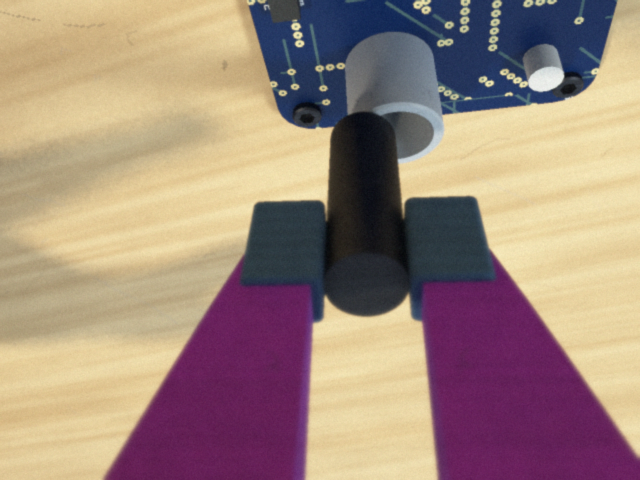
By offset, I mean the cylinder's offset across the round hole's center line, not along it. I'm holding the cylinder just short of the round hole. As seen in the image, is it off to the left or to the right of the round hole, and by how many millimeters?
To the left, 5.6 mm
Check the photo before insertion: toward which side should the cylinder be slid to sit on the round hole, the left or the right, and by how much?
The right, 5.6 mm
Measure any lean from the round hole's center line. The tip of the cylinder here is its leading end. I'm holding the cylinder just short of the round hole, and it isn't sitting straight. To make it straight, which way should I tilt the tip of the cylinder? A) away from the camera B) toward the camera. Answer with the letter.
B
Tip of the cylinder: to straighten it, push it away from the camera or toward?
Toward
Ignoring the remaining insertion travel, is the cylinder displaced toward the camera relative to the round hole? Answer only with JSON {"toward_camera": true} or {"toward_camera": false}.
{"toward_camera": true}
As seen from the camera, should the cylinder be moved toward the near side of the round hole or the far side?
far
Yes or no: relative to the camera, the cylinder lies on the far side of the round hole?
No
